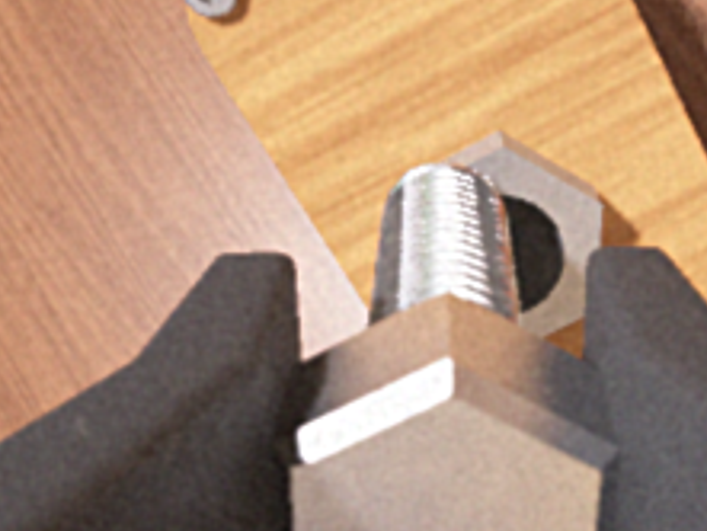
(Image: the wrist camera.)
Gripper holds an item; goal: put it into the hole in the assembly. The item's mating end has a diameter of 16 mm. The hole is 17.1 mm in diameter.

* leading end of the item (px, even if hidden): [444, 218]
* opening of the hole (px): [498, 257]
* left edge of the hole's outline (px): [432, 264]
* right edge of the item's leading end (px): [501, 213]
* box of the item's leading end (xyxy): [387, 164, 501, 270]
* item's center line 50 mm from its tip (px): [445, 457]
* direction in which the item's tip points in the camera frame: [-0.02, -0.42, 0.91]
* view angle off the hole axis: 22°
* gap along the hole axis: 0.6 mm
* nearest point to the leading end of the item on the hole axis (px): [499, 259]
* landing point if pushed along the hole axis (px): [444, 217]
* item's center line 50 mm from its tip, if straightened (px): [449, 422]

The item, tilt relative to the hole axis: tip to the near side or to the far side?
near side

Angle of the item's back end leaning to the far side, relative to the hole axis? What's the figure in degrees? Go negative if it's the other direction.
4

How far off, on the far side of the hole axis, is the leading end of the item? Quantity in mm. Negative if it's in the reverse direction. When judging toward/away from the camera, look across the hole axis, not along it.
-6.2

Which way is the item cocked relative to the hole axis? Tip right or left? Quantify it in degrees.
right, 1°
